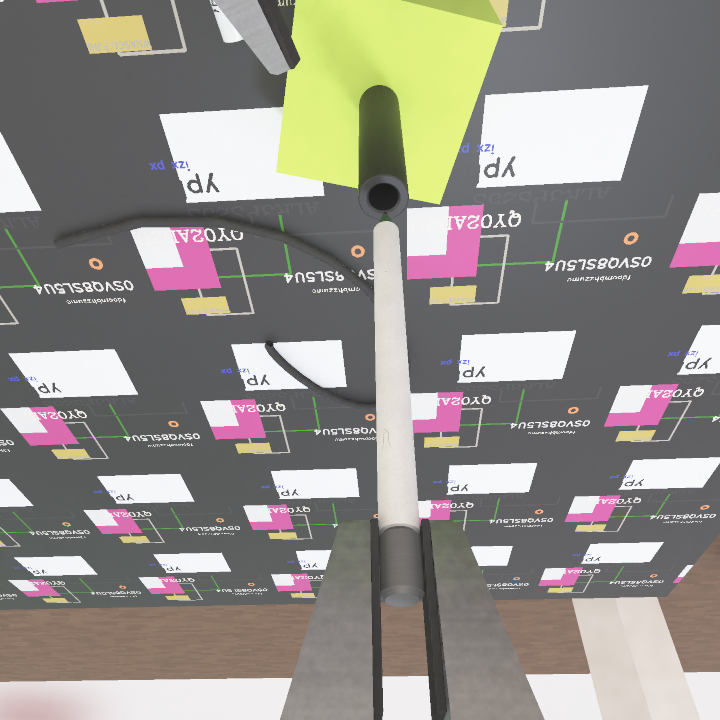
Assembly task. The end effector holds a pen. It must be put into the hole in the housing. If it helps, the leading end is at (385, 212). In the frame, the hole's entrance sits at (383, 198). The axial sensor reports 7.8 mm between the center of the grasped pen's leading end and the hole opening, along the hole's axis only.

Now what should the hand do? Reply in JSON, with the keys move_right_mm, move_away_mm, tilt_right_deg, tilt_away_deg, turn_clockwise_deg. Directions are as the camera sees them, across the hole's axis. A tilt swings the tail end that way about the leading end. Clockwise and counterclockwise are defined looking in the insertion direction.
{"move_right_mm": -0.3, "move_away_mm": -0.6, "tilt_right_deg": 0, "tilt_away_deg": 0, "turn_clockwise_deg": 0}
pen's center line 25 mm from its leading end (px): (387, 257)
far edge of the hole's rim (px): (384, 211)
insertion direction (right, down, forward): [0.00, -0.72, 0.69]
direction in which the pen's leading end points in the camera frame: [0.01, -0.72, 0.69]
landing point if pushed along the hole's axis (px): (384, 199)
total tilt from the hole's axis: 0°
